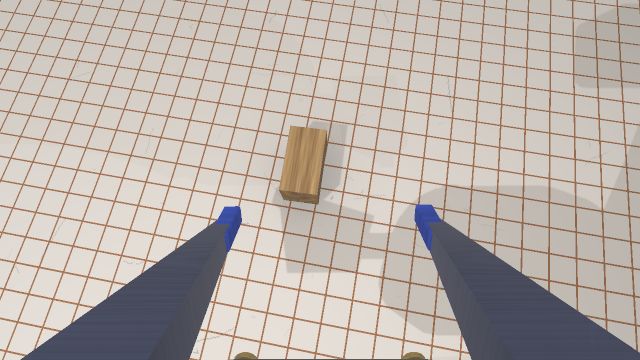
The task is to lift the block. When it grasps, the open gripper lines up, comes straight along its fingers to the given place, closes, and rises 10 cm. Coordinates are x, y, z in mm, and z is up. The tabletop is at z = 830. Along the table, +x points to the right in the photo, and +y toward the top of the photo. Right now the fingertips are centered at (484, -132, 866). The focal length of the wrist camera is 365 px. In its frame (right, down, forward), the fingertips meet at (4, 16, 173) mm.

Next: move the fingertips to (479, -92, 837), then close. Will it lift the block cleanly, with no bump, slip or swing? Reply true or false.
true

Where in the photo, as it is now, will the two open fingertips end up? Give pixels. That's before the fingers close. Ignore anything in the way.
(248, 156) and (389, 154)

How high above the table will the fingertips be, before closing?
7 mm

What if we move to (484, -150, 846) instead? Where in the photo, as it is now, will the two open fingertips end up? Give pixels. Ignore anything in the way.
(248, 255) and (408, 254)

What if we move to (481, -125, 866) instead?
(237, 199) and (408, 197)

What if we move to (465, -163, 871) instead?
(191, 281) and (378, 280)

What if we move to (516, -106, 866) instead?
(308, 161) and (475, 159)
